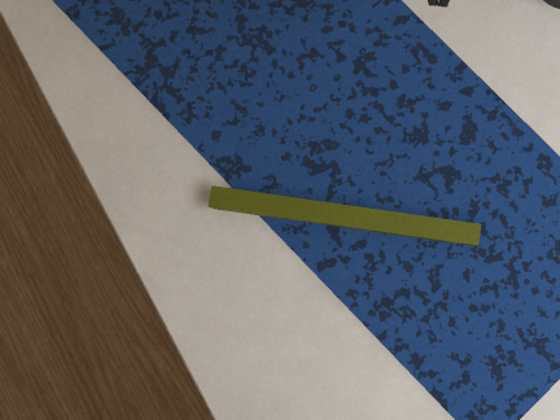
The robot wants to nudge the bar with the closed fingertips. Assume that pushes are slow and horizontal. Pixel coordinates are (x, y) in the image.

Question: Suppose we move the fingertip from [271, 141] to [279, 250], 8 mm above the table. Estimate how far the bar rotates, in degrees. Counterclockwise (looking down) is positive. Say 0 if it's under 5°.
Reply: 26
